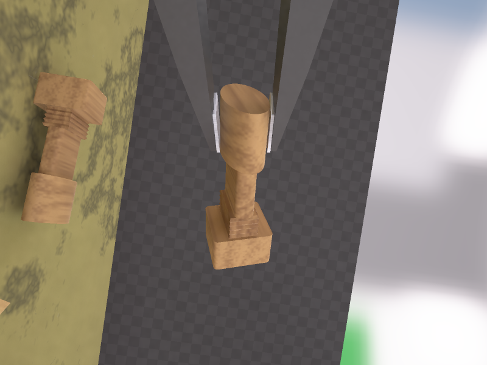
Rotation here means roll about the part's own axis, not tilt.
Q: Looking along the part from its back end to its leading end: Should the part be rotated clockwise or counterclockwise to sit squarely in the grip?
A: clockwise
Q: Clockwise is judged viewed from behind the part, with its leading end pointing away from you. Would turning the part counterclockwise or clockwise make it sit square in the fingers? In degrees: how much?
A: clockwise, 14°
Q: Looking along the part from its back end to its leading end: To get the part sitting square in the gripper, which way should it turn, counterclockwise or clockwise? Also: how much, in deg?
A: clockwise, 14°
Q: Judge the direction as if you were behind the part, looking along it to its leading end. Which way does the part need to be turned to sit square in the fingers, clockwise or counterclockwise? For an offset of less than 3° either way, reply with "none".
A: clockwise
